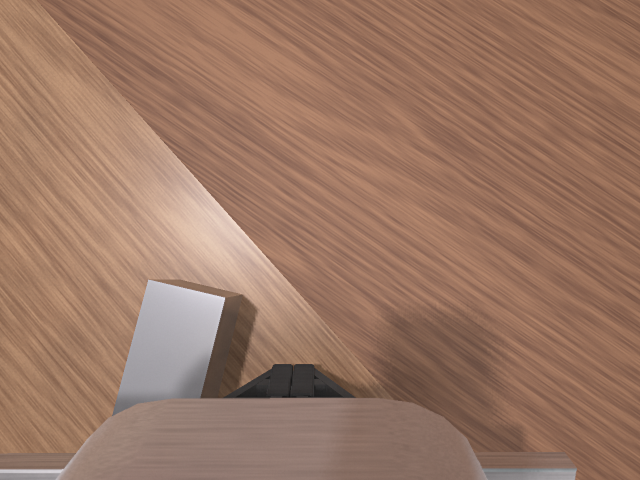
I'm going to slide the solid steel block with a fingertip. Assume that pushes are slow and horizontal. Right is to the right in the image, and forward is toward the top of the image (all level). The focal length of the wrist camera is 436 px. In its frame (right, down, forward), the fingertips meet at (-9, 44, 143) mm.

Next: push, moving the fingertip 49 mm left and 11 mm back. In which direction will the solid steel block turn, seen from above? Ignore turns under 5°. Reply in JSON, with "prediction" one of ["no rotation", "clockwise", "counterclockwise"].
{"prediction": "clockwise"}
